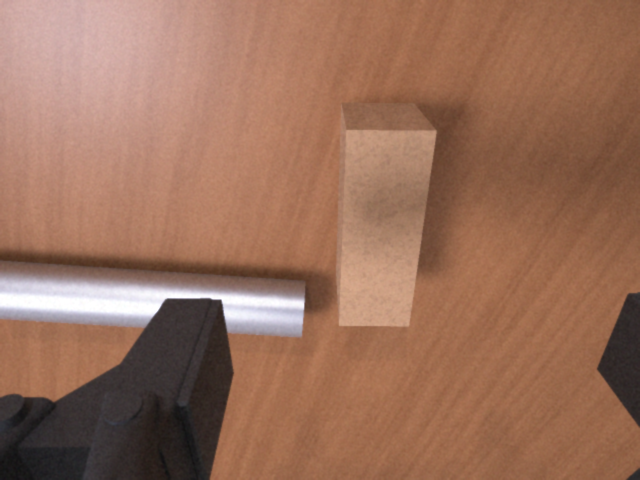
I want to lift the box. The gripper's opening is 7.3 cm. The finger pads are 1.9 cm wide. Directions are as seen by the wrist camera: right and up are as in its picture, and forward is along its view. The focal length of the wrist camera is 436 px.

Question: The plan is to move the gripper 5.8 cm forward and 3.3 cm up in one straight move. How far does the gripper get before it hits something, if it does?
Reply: All the way

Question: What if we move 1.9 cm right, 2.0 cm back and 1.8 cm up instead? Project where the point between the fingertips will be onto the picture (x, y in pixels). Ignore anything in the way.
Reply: (581, 243)
